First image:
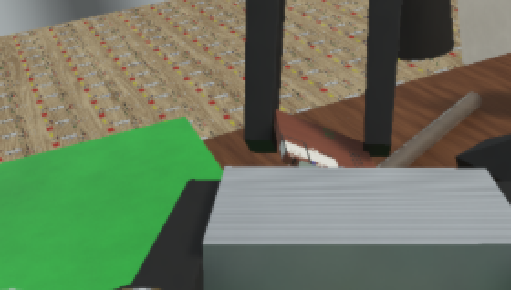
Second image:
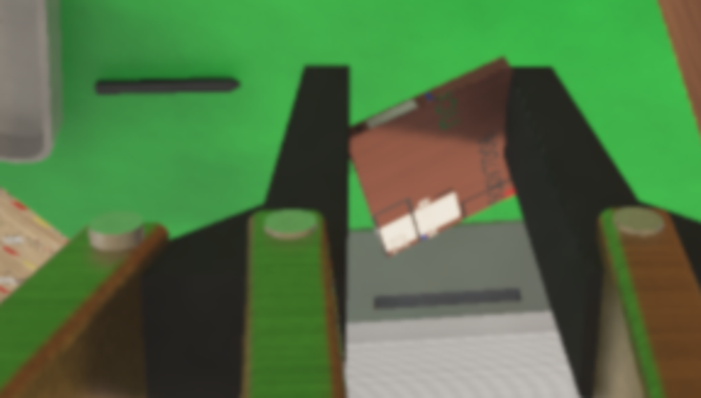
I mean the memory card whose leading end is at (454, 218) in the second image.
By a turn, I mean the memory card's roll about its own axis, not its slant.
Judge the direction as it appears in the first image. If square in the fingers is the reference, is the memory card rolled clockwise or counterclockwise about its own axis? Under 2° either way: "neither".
clockwise
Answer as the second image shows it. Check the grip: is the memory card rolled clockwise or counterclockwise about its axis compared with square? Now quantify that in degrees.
23° counterclockwise
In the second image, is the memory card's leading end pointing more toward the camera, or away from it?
away
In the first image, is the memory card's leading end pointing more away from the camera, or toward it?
toward
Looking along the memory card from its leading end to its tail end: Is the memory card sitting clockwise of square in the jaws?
yes
